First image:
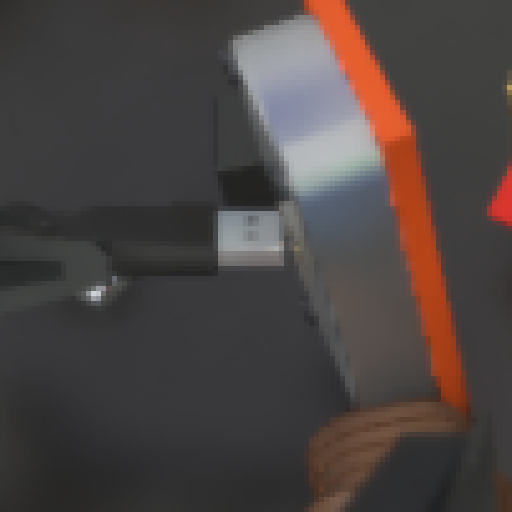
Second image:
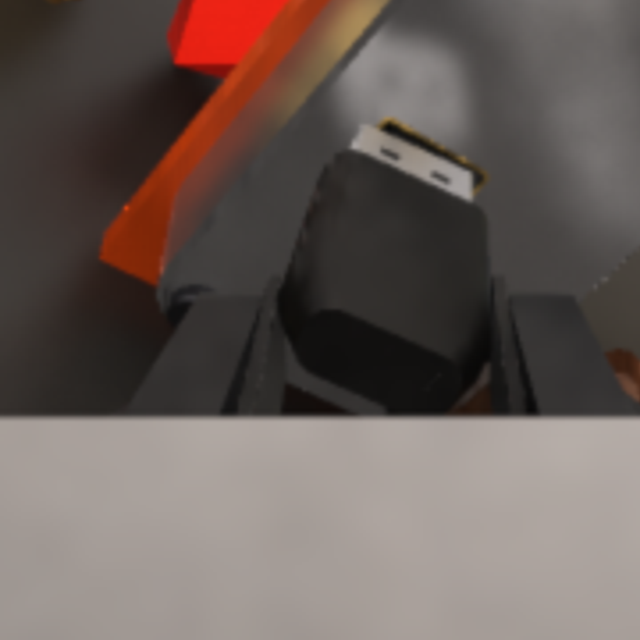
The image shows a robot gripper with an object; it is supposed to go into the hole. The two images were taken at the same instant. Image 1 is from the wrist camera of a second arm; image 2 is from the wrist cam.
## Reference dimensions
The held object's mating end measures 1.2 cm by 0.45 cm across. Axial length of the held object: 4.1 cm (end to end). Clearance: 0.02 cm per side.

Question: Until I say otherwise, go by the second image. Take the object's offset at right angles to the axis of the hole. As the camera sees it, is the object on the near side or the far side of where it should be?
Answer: the near side
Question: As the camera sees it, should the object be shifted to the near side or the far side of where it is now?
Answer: the far side
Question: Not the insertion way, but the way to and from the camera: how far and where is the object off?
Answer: 1.3 mm too close to the camera
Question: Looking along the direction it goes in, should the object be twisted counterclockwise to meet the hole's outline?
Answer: No.
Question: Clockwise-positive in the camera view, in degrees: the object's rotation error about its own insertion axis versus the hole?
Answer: -11°
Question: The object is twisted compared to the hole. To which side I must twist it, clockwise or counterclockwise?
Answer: Clockwise
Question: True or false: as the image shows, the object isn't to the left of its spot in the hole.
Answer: False
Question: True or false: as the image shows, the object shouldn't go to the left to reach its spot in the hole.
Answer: True
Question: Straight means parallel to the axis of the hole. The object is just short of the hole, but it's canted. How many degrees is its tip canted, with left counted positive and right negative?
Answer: -3°
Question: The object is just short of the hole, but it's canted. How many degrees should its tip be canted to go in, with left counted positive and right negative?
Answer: +3°
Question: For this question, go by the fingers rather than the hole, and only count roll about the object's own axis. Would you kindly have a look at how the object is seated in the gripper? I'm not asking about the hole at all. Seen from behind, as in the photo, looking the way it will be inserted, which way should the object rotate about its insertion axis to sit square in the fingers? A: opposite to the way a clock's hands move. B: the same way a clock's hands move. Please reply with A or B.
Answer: A
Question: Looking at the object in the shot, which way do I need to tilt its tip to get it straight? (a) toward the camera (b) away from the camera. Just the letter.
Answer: a
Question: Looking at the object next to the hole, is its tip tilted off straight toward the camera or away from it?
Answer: Its tip is tilted off away from the camera.
